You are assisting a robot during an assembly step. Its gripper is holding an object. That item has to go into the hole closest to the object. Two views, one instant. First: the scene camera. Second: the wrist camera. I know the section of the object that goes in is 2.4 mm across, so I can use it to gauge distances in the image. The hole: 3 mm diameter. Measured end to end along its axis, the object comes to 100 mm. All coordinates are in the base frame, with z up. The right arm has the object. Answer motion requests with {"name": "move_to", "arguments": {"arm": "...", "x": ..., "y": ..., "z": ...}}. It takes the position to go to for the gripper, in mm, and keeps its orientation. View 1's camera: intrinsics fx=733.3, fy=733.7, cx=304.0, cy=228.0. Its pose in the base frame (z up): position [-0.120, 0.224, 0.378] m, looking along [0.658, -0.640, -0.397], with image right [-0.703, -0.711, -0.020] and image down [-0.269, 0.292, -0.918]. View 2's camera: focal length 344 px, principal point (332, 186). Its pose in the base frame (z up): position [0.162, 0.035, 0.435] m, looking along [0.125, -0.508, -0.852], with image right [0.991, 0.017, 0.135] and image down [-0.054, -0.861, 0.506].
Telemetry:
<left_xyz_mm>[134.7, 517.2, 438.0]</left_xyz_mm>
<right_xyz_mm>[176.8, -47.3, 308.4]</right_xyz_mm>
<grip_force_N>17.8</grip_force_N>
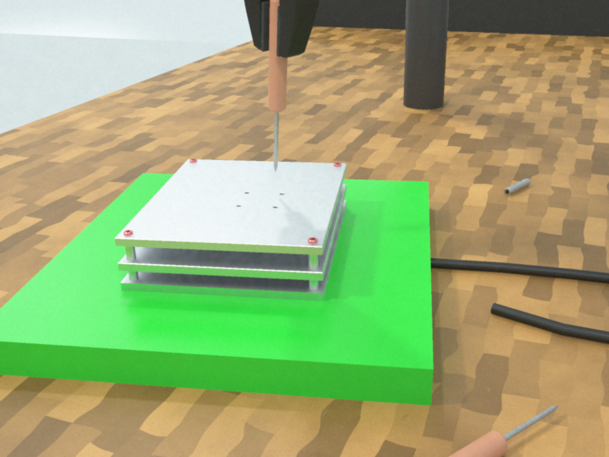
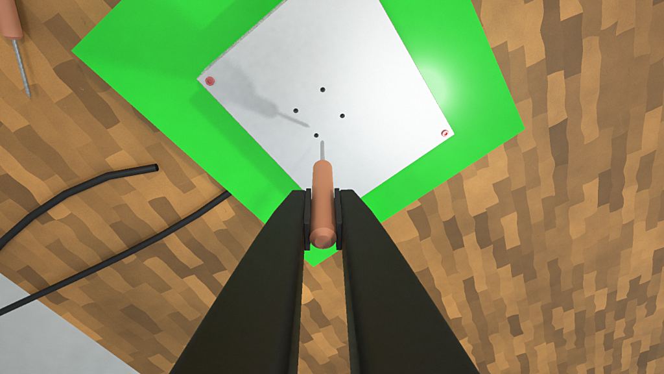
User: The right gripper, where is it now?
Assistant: [176.8, -47.3, 308.4]
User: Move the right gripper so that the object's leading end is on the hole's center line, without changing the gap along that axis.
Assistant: {"name": "move_to", "arguments": {"arm": "right", "x": 174.3, "y": -49.6, "z": 308.4}}
